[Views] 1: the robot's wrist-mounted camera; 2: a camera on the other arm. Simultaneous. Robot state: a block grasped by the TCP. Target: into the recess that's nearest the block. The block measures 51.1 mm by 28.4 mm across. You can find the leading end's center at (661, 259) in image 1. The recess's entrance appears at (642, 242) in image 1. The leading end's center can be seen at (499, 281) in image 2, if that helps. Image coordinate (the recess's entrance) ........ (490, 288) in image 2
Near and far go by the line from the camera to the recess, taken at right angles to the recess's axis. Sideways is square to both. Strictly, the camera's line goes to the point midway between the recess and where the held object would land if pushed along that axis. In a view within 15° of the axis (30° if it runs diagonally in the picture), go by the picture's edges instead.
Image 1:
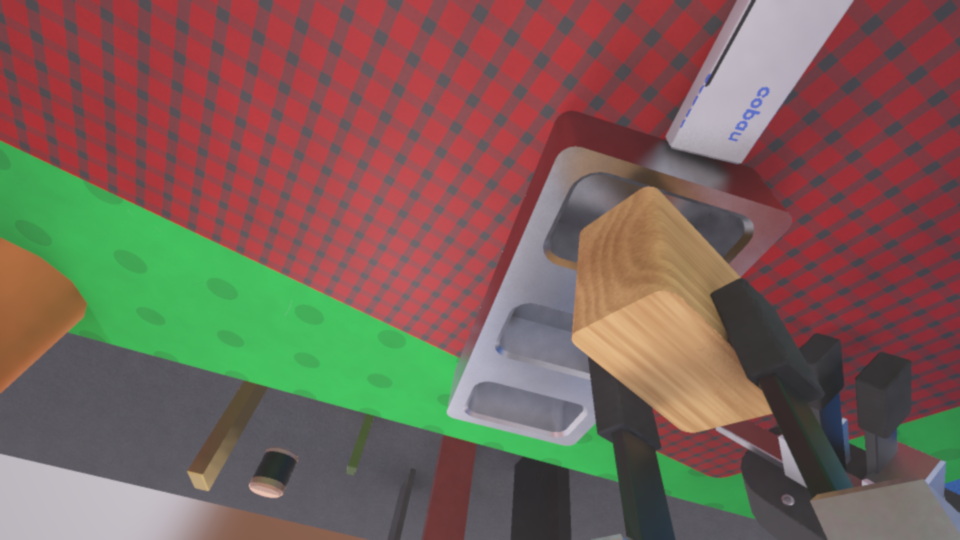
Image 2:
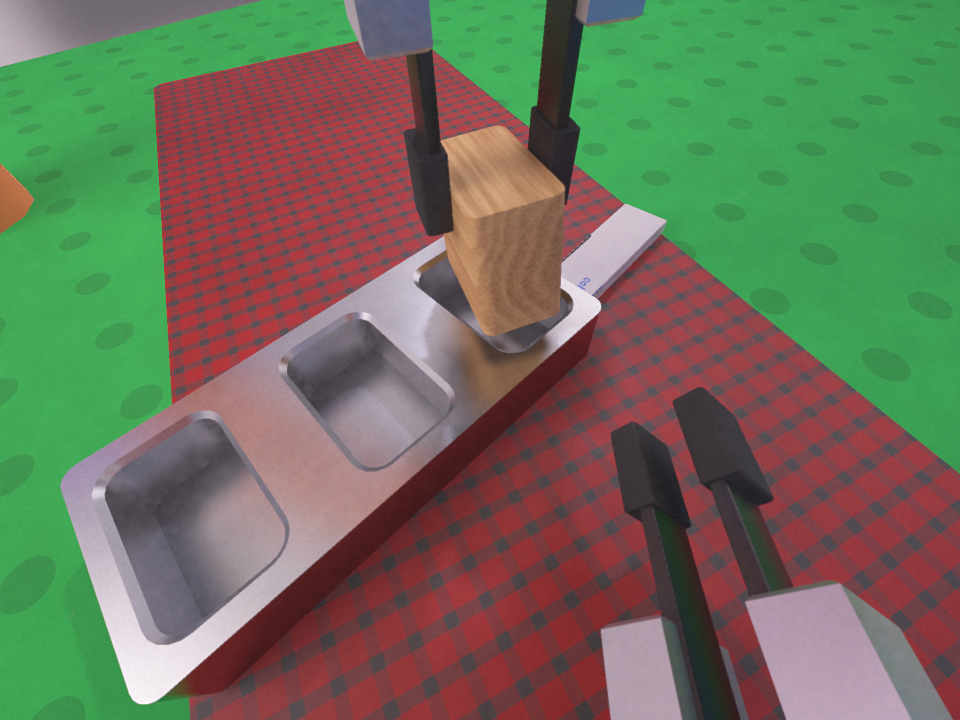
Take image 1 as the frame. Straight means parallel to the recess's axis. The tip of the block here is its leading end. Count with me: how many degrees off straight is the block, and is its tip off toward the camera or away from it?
3.4 degrees, away from the camera.
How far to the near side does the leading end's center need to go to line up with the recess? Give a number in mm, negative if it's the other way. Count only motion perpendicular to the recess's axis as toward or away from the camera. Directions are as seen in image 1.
+3.4
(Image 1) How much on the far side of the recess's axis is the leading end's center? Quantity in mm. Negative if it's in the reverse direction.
+3.4
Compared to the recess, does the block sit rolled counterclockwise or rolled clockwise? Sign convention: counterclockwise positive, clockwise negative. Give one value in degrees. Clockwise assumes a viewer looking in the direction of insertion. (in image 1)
-25.2
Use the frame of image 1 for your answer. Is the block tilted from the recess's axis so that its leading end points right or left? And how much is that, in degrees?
4.9° right
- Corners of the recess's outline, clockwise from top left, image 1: (584, 172), (757, 225), (690, 298), (542, 256)
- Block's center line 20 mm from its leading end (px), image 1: (667, 302)
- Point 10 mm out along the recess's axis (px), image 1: (648, 261)
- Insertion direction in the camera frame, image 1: [0.12, -0.67, 0.73]
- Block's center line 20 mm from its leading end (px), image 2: (494, 236)
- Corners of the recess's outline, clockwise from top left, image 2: (410, 276), (472, 236), (576, 302), (512, 355)
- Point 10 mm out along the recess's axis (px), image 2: (489, 270)
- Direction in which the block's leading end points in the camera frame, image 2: [0.12, 0.63, 0.77]
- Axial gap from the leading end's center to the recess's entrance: 7.2 mm
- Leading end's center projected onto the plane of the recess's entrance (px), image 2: (499, 295)
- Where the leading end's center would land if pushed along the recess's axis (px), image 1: (656, 246)
